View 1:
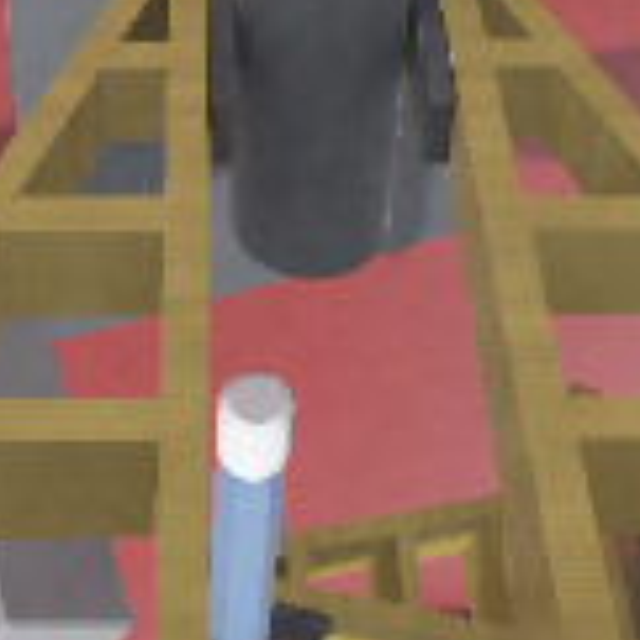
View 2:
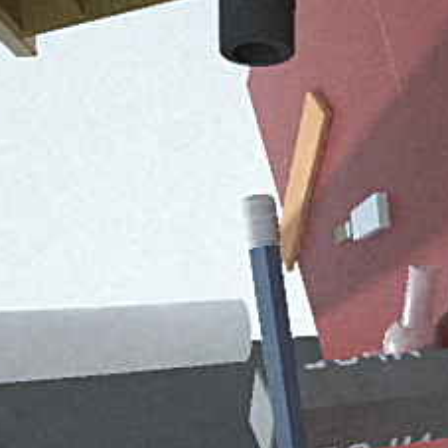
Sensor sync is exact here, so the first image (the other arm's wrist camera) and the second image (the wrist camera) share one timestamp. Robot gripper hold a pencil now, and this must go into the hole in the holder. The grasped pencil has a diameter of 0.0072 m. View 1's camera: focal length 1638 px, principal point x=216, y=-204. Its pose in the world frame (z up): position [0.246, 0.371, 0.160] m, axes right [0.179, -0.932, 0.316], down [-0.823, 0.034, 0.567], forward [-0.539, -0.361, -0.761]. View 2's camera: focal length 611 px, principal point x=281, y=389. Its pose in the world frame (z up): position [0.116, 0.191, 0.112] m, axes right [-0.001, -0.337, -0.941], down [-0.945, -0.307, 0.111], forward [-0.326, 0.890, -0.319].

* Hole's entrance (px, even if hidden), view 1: x=309, y=220
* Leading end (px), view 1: x=255, y=399
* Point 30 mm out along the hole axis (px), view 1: x=299, y=429
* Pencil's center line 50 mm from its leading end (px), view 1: x=239, y=616
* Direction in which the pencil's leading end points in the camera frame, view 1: [0.02, -0.75, -0.66]
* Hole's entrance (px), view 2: x=257, y=53
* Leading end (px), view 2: x=256, y=196
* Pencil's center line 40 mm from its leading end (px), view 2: x=284, y=392
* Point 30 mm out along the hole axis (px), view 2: x=258, y=220
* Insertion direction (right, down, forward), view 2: [0.00, -0.99, -0.15]
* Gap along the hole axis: 24.8 mm
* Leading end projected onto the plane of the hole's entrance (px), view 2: x=255, y=62
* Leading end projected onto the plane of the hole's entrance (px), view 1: x=260, y=223

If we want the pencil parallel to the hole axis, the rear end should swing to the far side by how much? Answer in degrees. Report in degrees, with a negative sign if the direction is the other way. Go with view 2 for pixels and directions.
-0.9

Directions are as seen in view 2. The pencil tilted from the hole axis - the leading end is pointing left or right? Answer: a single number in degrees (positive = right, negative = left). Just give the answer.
-8.0

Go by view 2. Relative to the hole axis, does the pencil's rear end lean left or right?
Right

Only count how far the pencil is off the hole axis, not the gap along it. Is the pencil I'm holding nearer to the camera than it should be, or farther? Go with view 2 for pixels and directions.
It's farther than it should be.

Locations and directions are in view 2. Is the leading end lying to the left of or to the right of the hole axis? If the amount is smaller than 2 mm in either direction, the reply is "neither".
neither

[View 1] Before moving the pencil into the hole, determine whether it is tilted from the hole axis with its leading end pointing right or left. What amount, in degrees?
Right, 1.6°
